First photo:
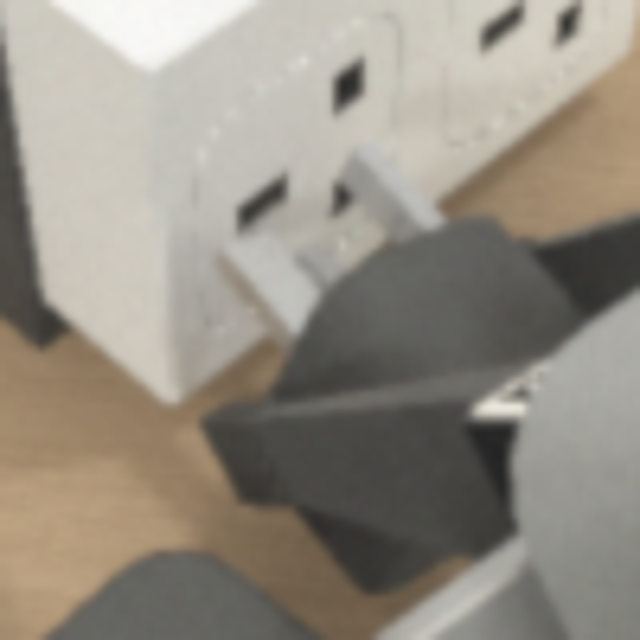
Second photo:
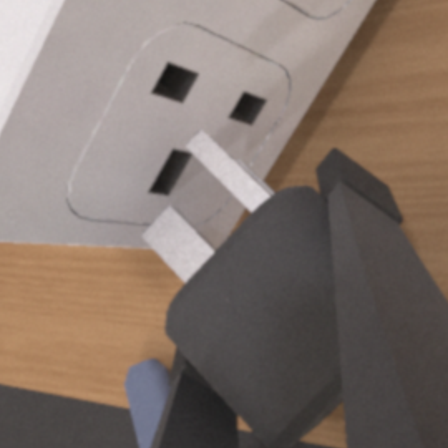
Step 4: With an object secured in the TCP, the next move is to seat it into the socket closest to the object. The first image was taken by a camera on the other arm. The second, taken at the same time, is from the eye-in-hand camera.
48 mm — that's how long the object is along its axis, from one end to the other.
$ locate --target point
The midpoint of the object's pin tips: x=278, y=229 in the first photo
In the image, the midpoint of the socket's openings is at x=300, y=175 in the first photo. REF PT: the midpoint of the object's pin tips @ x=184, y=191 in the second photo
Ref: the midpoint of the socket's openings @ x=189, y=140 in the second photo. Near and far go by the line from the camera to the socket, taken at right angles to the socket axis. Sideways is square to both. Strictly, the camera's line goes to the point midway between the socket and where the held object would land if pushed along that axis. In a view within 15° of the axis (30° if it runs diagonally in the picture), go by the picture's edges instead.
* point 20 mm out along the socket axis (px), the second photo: x=258, y=200
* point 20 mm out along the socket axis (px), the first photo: x=402, y=252
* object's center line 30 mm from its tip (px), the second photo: x=293, y=302

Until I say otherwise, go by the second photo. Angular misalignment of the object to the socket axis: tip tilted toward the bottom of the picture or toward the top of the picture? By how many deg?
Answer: up, 3 deg
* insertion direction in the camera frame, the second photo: [-0.66, -0.59, 0.46]
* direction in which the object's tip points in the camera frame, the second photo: [-0.69, -0.68, 0.27]
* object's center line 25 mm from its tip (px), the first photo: x=390, y=360
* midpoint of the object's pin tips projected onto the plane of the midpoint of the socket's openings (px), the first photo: x=255, y=211

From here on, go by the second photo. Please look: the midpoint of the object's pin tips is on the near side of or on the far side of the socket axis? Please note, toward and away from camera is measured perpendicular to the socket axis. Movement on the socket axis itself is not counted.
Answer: far side

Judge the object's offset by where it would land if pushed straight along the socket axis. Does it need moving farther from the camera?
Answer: No.

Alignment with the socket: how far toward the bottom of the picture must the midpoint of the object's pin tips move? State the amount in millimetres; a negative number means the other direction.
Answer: -8.0

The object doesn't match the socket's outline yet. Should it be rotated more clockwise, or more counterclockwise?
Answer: It should be rotated more counterclockwise.
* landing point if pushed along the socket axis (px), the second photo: x=170, y=178

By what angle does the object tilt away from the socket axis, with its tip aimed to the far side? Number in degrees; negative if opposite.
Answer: -12

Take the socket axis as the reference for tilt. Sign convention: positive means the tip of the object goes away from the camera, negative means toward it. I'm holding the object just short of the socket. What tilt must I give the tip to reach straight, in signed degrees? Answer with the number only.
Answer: 12
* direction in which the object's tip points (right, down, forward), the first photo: [-0.61, -0.72, 0.33]

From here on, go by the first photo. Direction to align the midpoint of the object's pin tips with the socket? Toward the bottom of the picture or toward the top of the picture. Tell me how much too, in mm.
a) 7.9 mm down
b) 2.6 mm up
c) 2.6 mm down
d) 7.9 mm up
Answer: d
